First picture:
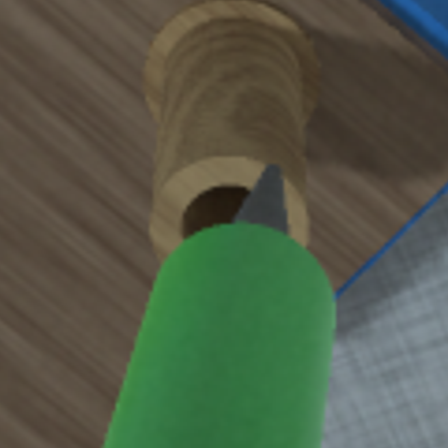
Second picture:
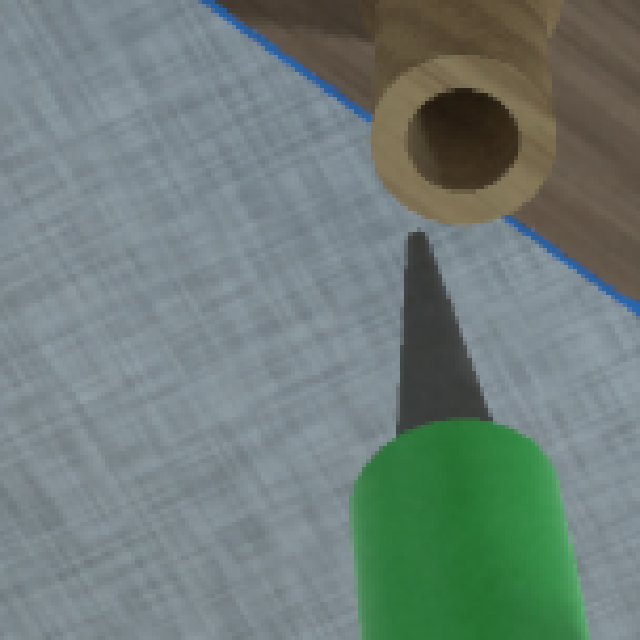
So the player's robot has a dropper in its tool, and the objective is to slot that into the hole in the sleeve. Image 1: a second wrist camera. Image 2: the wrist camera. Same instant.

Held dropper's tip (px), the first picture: (273, 172)
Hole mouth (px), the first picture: (229, 228)
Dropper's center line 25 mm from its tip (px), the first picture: (251, 273)
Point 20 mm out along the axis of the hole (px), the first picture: (227, 338)
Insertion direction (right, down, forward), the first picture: [0.02, -0.26, 0.96]
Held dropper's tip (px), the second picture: (417, 239)
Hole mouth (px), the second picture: (462, 140)
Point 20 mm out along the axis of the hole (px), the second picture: (464, 255)
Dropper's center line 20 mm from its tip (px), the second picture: (439, 390)
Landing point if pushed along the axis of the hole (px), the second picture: (417, 224)
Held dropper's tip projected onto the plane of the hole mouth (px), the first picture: (272, 159)
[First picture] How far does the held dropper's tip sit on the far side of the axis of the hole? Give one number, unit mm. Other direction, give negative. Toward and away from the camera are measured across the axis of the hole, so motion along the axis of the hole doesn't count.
-7.4
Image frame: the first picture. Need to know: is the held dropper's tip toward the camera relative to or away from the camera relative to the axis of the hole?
Toward
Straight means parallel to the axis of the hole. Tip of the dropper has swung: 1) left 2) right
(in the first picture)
2
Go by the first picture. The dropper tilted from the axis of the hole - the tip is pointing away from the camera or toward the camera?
Away
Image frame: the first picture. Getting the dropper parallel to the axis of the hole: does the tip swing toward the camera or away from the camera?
Toward
